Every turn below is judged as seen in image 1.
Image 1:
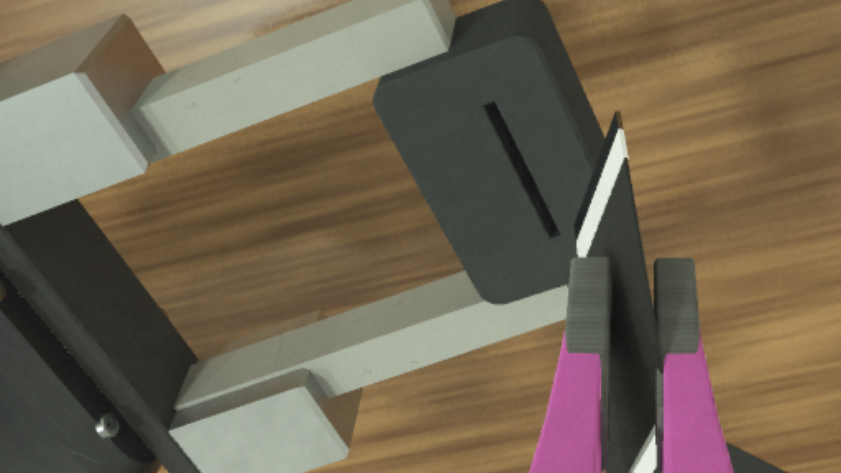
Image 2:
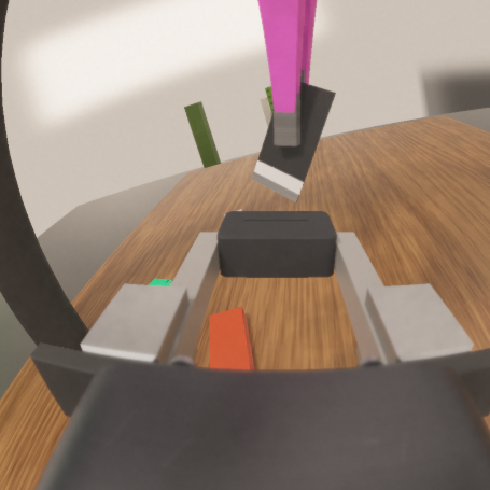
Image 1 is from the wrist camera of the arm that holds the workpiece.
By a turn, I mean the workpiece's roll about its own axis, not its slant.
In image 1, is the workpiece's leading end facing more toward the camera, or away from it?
away
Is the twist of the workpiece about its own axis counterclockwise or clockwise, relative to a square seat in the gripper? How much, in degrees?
clockwise, 16 deg
